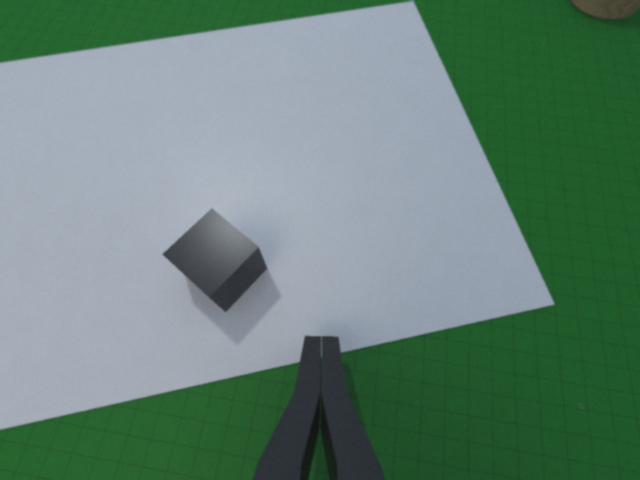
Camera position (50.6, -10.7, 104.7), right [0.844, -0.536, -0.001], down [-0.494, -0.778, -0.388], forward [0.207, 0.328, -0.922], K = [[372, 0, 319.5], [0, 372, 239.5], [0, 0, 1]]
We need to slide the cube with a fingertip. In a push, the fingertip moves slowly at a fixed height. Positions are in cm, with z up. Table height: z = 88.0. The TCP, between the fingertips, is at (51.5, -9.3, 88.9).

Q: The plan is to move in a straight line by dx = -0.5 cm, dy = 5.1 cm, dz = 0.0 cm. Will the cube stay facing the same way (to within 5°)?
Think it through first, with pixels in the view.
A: The push goes from (321, 352) to (251, 260).
In the view, it goes mostly up.
The center of mass is at (219, 261). Projected to the push's height, it's at (221, 265).
The push's line passes right of the center of mass.
Pushing up, right of the center of mass, turns it counterclockwise.
Answer: No.
